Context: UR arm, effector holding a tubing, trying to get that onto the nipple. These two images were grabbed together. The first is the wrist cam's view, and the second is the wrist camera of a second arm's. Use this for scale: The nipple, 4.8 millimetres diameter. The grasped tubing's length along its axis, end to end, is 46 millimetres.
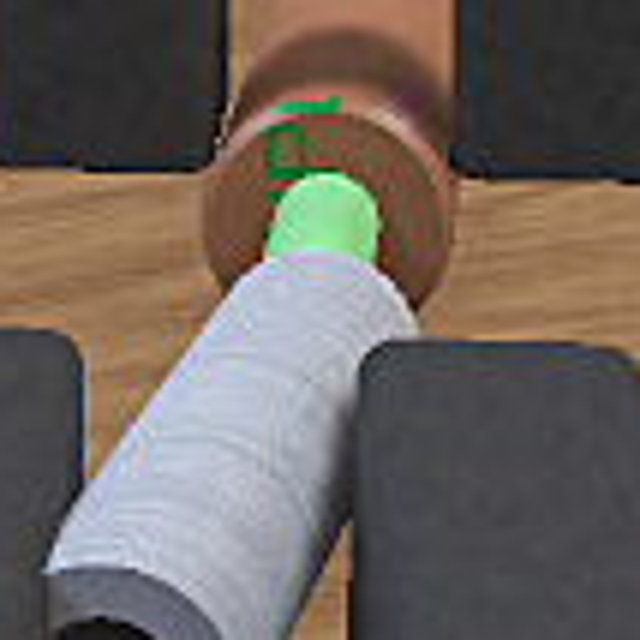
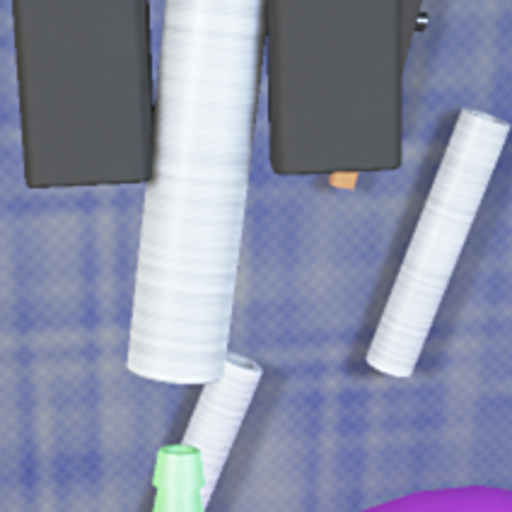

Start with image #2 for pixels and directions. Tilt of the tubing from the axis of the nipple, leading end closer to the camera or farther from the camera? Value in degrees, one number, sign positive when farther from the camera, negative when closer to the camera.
0
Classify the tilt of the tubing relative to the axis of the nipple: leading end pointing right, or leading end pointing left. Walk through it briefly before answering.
Leading end at (174, 373)
30 mm back along its center line: (215, 21)
If it were straight, that would be at (182, 18)
The difference has a component of 33.3 px right
At about 11.93 px/mm, that's 33.3 / 11.93 = 2.8 mm
Its tail end leans asin(2.8 / 30) = 5° that way, so its leading end points left
So: Left
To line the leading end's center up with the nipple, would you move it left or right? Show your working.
Leading end at (174, 373), nipple at (179, 449)
Gap along the axis ≈ 6.8 mm
Pushed straight on, it lands at (173, 447)
Its miss has a component of 6.6 px left
Scale that way ≈ 10.95 px/mm
Offset = 6.6 / 10.95 = 0.6 mm
So: Right
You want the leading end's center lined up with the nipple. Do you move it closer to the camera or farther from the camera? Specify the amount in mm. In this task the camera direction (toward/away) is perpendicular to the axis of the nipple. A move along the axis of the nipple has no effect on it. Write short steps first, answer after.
Image #2: leading end at (174, 373), nipple at (179, 449)
Image #1: leading end at (317, 348), nipple at (311, 290)
Let g be the gap along the axis, d the offset away from image #2's camera, and s the offset to the right in image #2
s ≈ -0.6 mm
In image #2 it looks 6.8 mm out along the axis: 0.97 g + 0.24 d = 6.8
In image #1 it looks 2.3 mm out along the axis: 0.24 g + 0.95 d + 0.2 s = 2.3
Solving: g = 6.8 mm, d = 0.8 mm
So: Closer, 0.8 mm
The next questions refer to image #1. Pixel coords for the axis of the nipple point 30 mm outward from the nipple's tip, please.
(268, 479)
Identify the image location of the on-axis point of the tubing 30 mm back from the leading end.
(194, 549)
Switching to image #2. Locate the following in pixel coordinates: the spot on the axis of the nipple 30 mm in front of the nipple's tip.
(187, 104)
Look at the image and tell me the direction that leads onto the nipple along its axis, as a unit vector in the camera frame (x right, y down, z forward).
[-0.01, 0.93, 0.36]
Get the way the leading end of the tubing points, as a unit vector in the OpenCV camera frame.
[-0.11, 0.93, 0.36]
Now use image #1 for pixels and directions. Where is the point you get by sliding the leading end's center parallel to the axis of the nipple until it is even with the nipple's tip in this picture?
(325, 310)
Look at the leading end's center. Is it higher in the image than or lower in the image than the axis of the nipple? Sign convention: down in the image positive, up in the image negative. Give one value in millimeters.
0.9
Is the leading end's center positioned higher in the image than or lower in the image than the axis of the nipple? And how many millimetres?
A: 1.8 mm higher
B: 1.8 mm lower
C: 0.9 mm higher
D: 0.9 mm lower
D
